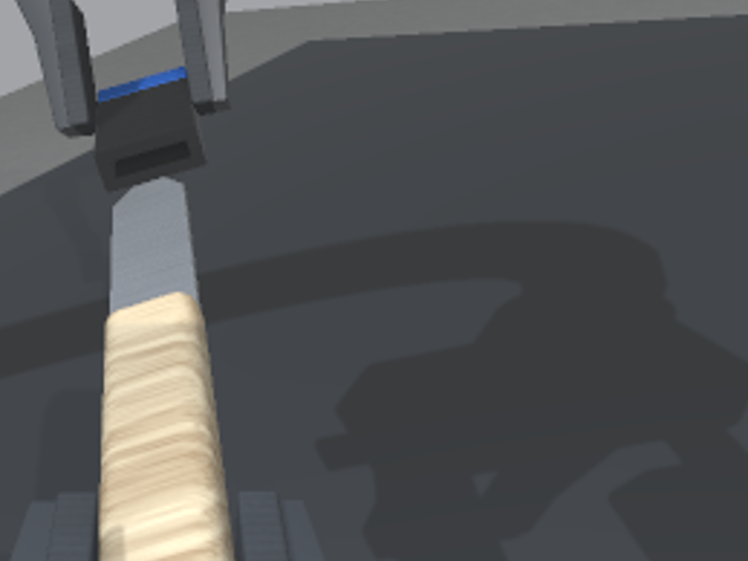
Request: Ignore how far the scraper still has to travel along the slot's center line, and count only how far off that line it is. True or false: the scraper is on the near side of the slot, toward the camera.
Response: False
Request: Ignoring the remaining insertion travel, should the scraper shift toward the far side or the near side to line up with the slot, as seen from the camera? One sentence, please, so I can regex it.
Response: It should shift toward the near side.
